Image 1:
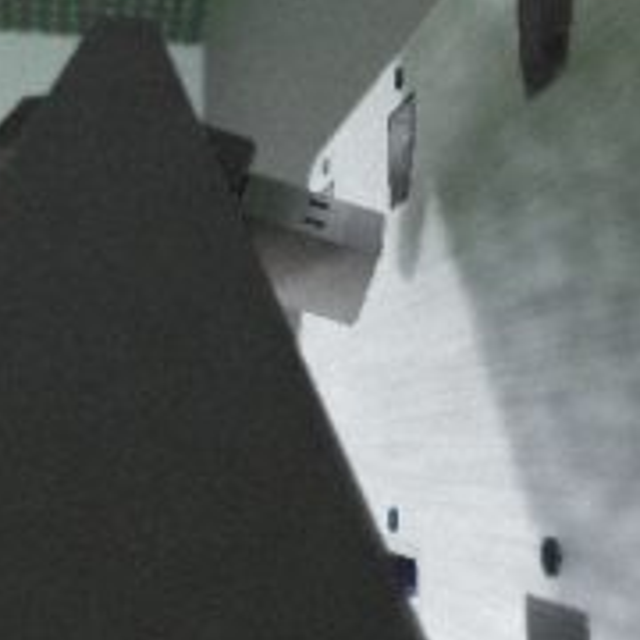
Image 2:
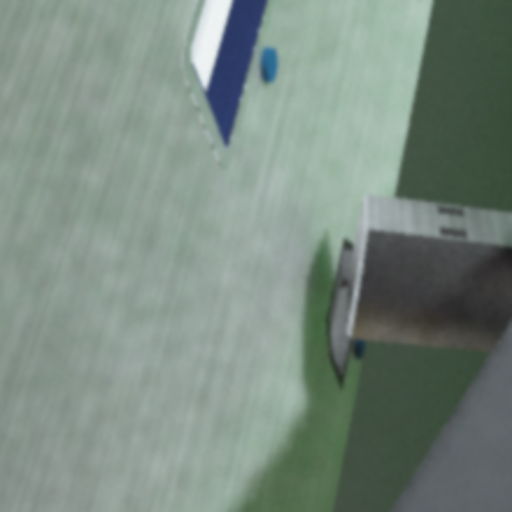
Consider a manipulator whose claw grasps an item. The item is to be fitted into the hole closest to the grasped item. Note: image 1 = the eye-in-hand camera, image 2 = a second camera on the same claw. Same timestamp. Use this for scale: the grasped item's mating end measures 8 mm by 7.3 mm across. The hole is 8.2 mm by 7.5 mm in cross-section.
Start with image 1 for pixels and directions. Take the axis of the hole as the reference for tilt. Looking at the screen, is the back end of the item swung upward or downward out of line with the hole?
upward
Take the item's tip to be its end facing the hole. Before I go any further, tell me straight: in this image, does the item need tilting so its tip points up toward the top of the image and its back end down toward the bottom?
Yes
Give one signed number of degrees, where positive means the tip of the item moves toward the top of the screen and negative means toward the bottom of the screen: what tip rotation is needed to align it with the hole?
13
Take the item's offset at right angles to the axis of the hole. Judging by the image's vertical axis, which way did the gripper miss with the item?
Down
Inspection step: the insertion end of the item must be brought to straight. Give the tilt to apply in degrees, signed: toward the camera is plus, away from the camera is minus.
-7°
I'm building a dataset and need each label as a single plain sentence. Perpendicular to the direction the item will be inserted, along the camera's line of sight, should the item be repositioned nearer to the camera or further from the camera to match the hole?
It should be repositioned further from the camera.
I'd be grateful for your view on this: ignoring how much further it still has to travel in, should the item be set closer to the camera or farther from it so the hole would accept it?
farther
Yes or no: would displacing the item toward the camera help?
No
